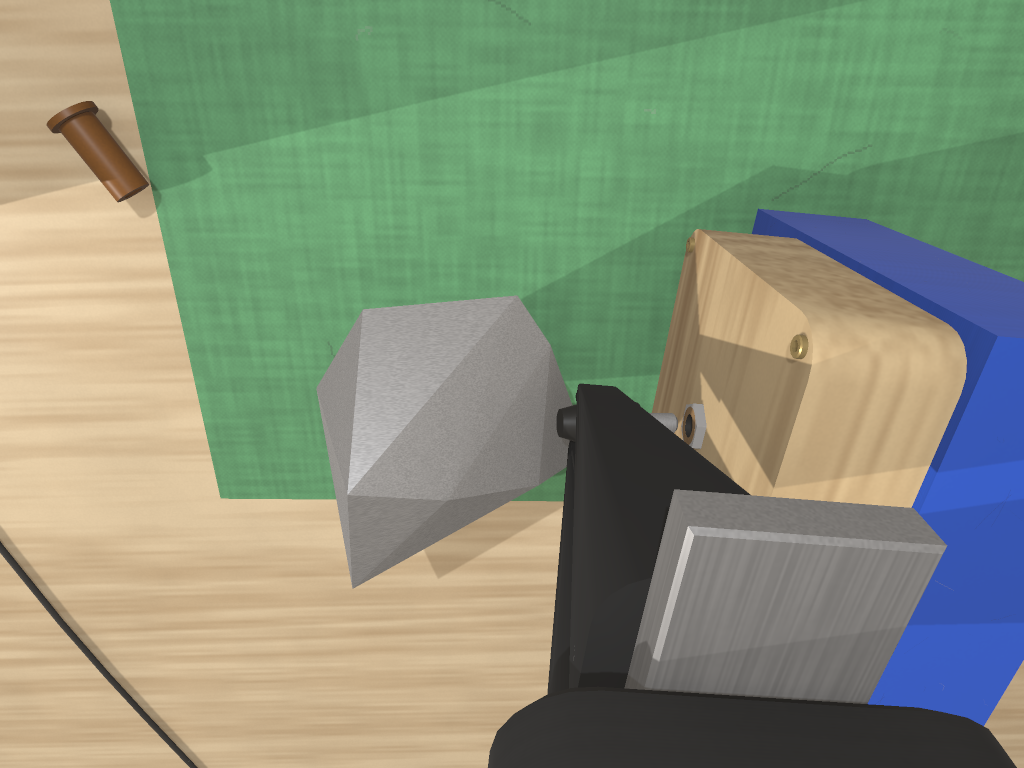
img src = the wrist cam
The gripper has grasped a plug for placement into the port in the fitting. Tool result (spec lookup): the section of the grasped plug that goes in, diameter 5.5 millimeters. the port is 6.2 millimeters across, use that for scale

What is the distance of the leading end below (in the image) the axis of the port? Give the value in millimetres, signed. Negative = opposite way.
0
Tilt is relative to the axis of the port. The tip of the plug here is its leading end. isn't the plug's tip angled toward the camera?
no
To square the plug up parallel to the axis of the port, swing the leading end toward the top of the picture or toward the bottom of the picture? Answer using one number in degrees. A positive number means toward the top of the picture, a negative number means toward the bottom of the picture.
-4
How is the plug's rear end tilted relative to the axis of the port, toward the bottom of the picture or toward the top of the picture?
Down
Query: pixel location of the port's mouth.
[688, 425]
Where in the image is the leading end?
[675, 423]
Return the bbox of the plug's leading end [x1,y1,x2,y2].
[671, 416, 678, 430]
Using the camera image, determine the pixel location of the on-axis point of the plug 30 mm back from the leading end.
[565, 423]
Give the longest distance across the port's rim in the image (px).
23 px
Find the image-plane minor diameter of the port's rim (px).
7 px
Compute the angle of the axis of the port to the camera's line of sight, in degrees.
72°
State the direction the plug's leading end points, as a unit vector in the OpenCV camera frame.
[0.98, 0.02, 0.19]
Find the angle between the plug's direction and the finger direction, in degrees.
81°
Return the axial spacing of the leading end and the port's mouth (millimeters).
4 mm
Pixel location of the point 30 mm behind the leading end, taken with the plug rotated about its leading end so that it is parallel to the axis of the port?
[562, 414]
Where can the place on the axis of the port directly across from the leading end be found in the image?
[675, 424]
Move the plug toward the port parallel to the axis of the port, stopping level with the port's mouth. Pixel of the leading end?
[688, 424]
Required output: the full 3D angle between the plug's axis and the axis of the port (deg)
9°
